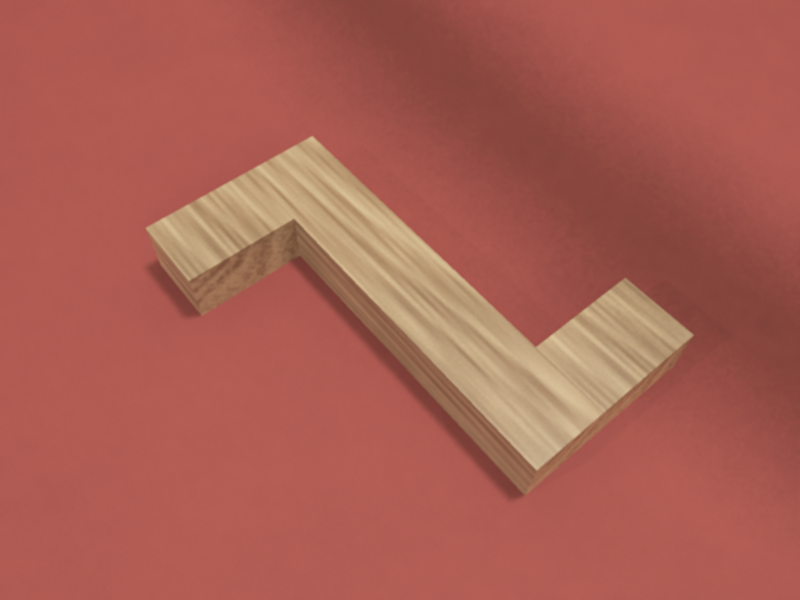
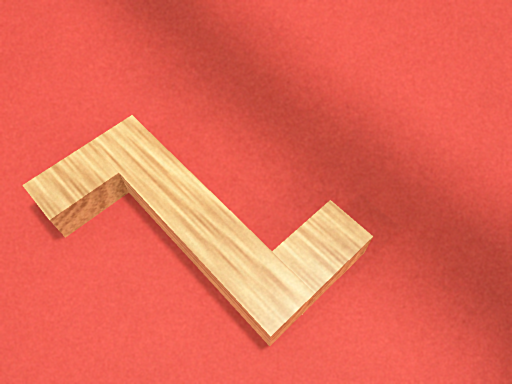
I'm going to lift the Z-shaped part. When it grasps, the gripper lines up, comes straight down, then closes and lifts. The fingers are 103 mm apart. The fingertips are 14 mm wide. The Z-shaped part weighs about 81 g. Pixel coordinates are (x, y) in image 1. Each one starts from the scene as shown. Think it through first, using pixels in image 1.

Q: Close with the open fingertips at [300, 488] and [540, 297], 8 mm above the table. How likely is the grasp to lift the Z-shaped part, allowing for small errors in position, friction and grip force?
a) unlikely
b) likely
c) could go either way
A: Way in: clear.
The fingers overlap it by 13 mm from their tips.
Width at the pads: 29 mm
Once gripped, the pads press on it about 5° from head-on.
Weight: about 81 g
Center of mass: [407, 297], 29 mm horizontally from the middle of where it's gripped
The pads can hold that.
Answer: b

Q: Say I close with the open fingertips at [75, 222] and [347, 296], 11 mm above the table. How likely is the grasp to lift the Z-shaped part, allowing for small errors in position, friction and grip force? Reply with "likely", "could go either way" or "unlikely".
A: Way in: a finger hits the Z-shaped part at [358, 266].
Answer: unlikely

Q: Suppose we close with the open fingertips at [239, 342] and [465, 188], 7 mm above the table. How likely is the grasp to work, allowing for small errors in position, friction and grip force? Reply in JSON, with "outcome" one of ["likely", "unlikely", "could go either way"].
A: Way in: clear.
The fingers overlap it by 14 mm from their tips.
Width at the pads: 27 mm
Once gripped, the pads press on it head-on.
Weight: about 81 g
Center of mass: [407, 297], 24 mm horizontally from the middle of where it's gripped
The pads can hold that.
Answer: {"outcome": "likely"}
